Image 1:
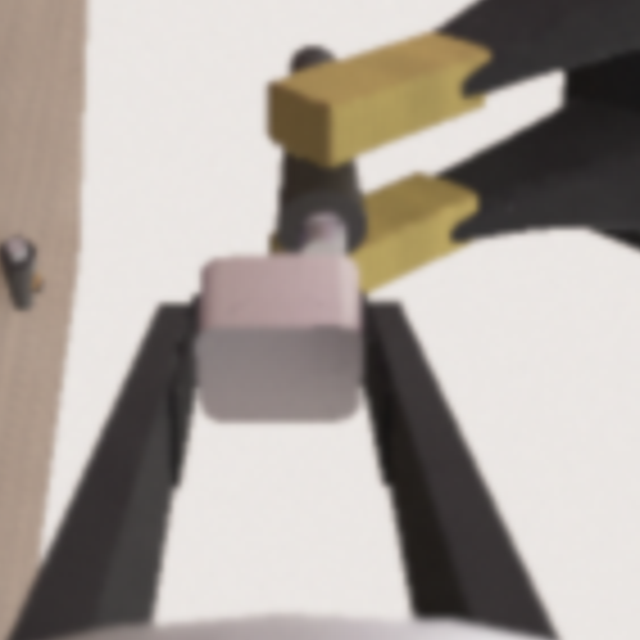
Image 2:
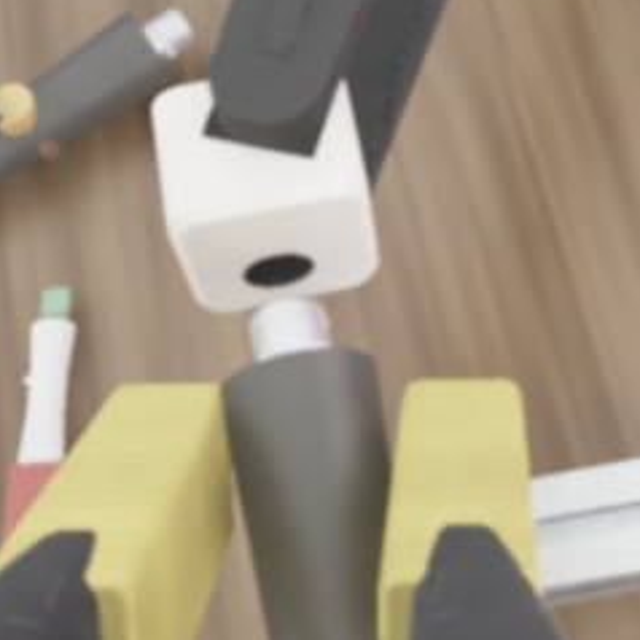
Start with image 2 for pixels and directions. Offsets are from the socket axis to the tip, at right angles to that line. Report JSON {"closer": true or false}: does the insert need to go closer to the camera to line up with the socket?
{"closer": false}
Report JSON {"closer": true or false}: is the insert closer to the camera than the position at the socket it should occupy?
{"closer": true}
